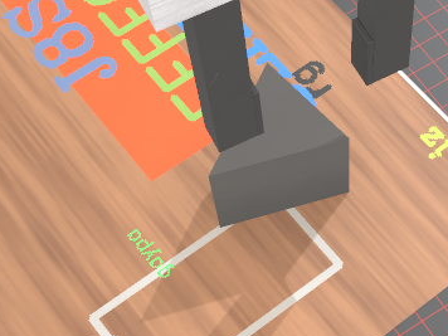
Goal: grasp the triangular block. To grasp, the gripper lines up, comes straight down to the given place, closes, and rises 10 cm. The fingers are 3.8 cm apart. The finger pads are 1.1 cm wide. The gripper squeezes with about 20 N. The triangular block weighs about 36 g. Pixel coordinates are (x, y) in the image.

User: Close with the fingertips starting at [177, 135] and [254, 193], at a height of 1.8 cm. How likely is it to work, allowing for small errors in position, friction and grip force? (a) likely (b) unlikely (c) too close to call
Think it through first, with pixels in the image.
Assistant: Way in: a finger hits the triangular block at [263, 157].
Answer: b
